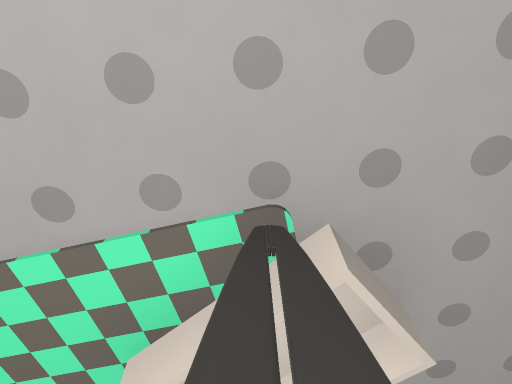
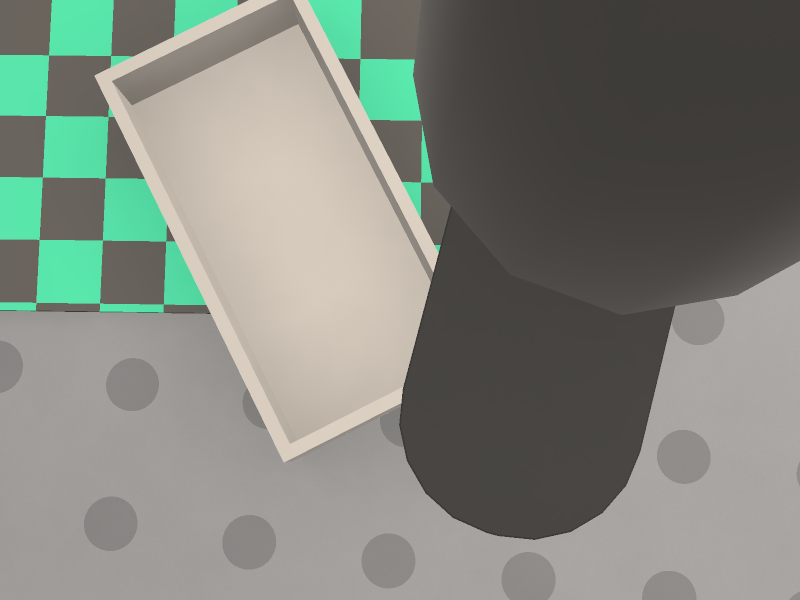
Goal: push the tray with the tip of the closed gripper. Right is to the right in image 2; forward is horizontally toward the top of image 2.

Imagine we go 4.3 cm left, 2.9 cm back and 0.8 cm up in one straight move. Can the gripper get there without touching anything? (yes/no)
no
